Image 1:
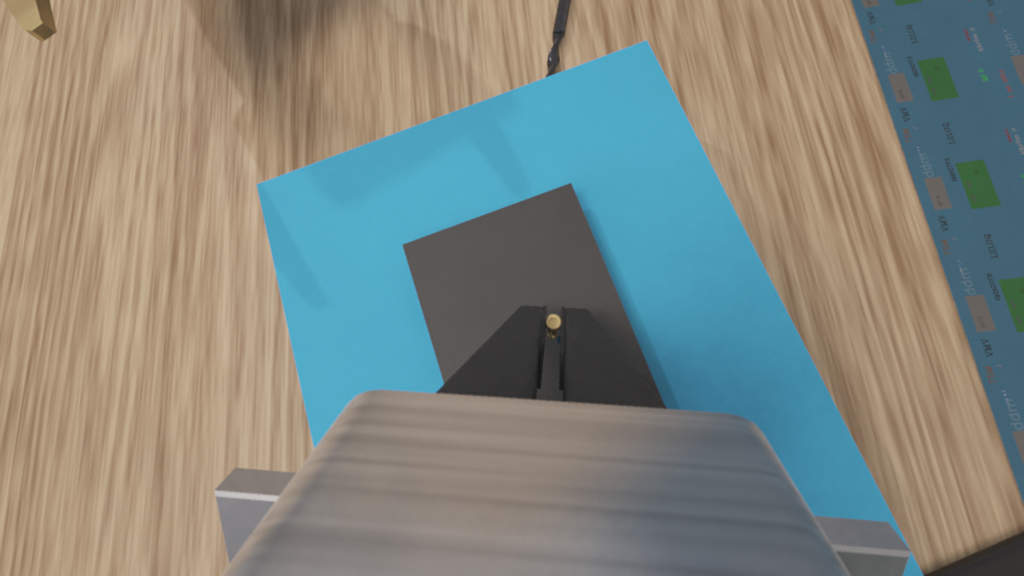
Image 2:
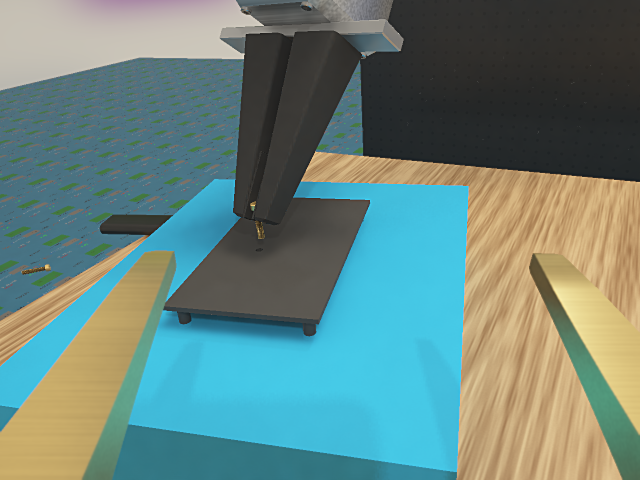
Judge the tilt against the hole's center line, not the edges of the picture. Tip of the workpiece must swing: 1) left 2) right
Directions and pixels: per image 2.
1
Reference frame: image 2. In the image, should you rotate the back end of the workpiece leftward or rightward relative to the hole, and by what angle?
Rightward, 3°
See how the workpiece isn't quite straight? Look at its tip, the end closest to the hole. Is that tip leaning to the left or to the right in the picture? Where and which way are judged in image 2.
Right
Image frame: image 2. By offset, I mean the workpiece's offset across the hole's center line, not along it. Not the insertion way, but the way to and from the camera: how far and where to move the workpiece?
2 mm farther from the camera
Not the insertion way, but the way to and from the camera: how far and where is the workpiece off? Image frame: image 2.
2 mm too close to the camera
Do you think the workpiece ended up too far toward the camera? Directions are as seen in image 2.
Yes
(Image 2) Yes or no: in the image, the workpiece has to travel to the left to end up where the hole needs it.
Yes
